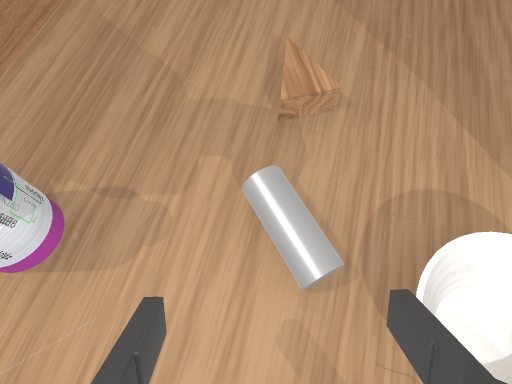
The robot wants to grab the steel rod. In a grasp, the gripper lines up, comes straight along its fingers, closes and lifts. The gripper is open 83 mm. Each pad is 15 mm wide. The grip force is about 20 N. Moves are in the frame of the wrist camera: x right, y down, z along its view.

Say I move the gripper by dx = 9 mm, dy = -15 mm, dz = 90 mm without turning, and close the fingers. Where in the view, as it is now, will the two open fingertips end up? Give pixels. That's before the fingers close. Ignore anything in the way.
(218, 239) and (346, 236)

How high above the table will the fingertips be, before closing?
9 mm

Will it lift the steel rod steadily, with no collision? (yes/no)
yes

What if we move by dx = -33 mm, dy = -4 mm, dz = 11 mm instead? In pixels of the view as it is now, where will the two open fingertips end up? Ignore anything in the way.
(91, 295) and (296, 289)

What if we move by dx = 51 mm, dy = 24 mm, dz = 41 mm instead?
(291, 332) and (456, 326)

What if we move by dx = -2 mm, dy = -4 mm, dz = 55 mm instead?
(190, 269) and (343, 265)

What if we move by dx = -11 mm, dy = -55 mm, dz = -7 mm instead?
(127, 165) and (364, 160)
